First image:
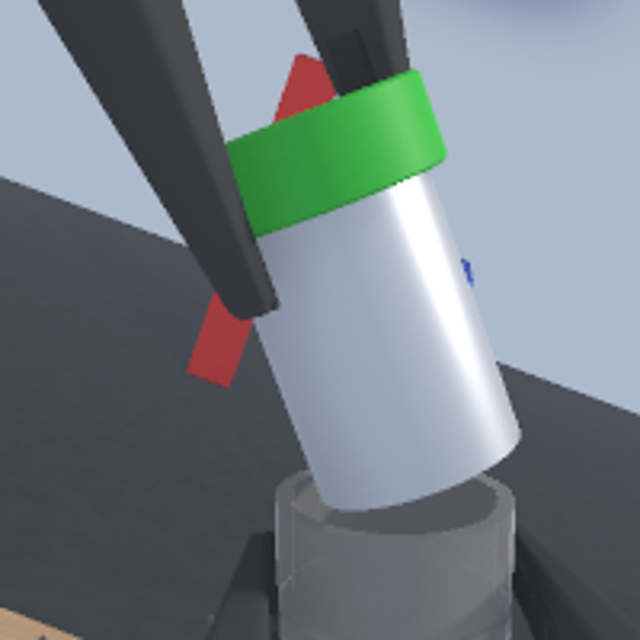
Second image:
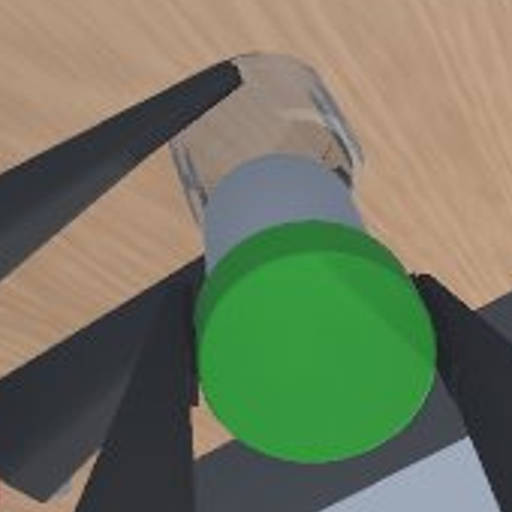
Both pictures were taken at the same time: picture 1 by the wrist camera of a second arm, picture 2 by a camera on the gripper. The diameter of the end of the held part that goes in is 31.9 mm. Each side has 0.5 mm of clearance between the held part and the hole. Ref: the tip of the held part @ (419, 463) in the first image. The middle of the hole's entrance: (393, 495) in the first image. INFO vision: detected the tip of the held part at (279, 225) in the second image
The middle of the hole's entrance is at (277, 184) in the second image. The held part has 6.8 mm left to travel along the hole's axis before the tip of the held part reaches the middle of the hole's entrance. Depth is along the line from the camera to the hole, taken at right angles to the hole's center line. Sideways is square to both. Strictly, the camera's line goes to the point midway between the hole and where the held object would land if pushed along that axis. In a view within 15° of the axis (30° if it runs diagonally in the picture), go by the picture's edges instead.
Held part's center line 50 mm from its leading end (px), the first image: (306, 155)
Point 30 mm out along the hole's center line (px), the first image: (395, 310)
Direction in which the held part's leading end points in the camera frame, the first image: [0.36, 0.92, 0.18]
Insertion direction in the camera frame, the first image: [0.02, 0.97, 0.25]
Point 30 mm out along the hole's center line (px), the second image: (321, 280)
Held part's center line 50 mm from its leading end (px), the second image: (311, 344)
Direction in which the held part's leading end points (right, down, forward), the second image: [0.03, -0.33, 0.94]
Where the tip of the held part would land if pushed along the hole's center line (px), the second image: (270, 205)
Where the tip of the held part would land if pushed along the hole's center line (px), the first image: (418, 505)
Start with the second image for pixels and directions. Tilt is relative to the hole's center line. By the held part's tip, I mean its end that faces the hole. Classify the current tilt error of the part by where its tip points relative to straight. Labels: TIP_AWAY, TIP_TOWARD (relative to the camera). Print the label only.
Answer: TIP_AWAY
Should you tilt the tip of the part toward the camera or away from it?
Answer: toward
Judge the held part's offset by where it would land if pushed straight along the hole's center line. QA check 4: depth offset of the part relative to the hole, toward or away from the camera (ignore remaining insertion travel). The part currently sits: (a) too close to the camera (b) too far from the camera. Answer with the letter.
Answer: b
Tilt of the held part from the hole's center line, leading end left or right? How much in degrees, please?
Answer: Right, 3 degrees
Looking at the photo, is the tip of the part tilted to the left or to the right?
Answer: To the right.
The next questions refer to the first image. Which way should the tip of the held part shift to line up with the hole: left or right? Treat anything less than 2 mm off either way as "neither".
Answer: Left
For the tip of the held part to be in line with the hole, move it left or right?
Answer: Left
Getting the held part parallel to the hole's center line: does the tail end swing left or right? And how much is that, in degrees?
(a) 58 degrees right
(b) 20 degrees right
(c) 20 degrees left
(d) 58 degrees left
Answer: b
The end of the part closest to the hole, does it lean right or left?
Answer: It leans right.
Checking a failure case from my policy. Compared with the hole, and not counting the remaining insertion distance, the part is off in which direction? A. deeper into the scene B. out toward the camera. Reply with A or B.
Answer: B
